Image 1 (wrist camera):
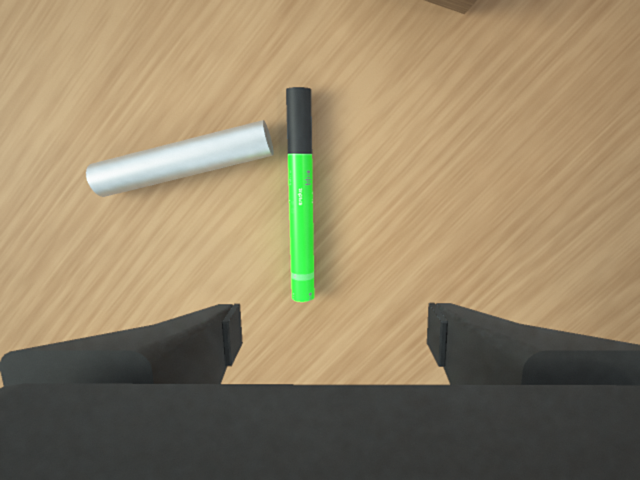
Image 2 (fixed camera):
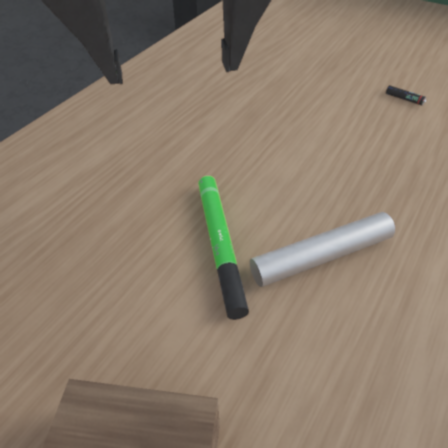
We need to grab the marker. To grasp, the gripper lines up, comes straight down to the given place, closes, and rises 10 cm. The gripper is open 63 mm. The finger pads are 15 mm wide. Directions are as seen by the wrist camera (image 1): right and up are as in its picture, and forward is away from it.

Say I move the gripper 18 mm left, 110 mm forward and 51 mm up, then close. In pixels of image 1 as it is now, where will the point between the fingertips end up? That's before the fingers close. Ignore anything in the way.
(299, 203)

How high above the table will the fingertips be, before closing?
23 mm

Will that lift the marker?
No.
